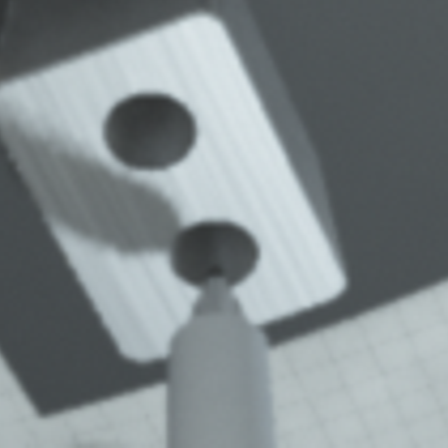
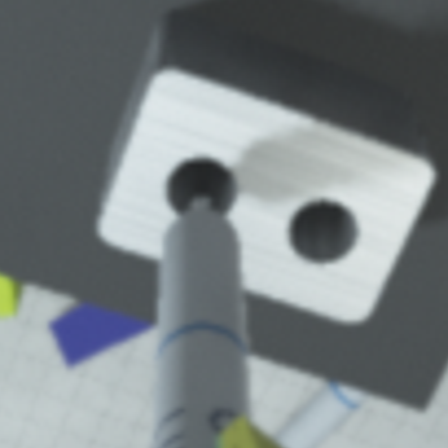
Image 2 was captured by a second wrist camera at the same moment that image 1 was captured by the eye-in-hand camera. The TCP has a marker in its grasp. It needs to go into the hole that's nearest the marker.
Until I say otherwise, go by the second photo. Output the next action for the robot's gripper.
It's lined up and straight, so slide it straight in.
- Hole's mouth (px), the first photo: [214, 255]
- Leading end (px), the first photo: [215, 267]
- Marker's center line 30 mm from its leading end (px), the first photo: [219, 401]
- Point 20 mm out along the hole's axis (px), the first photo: [221, 338]
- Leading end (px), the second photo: [200, 197]
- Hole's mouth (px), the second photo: [201, 190]
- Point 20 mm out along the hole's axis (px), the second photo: [199, 240]
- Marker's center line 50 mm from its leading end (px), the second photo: [202, 337]
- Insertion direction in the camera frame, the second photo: [0.02, -0.57, 0.82]
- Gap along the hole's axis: 3.1 mm
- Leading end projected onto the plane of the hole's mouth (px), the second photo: [201, 190]
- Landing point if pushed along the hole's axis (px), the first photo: [214, 255]
